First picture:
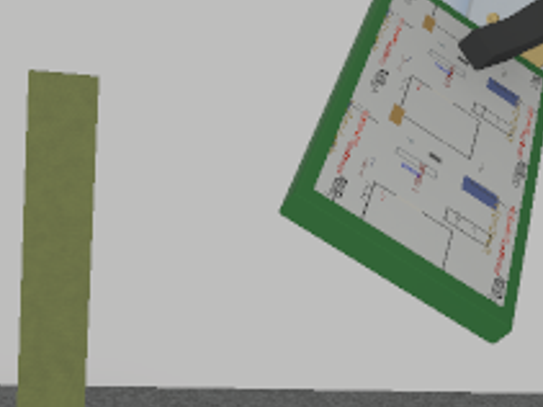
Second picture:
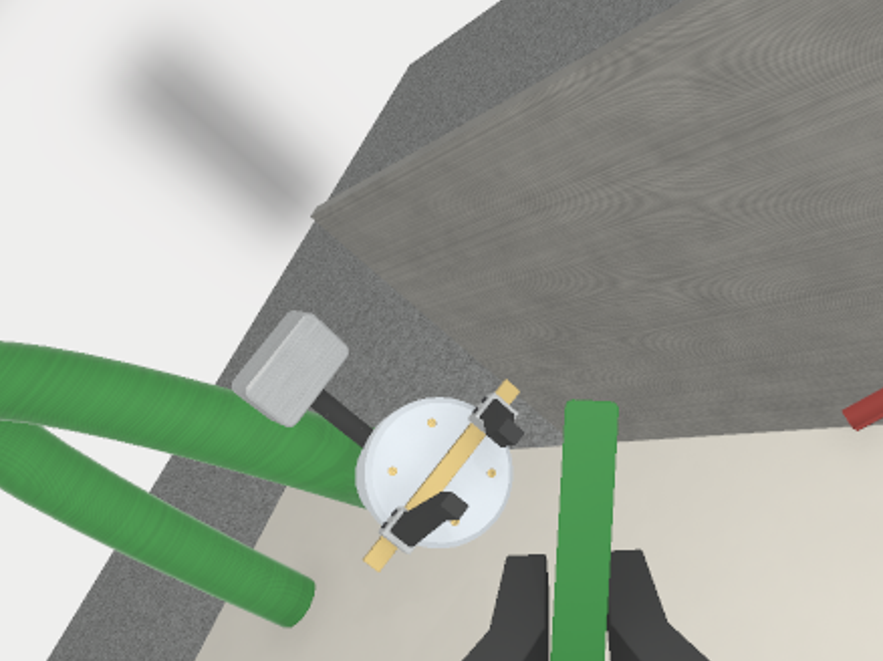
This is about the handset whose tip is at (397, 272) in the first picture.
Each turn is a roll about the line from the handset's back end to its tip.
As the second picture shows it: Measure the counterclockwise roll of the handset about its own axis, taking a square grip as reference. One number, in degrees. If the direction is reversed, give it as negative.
-6
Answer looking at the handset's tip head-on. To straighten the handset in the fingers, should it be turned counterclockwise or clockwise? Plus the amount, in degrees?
Clockwise, 6°
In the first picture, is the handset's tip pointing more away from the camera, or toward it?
Toward
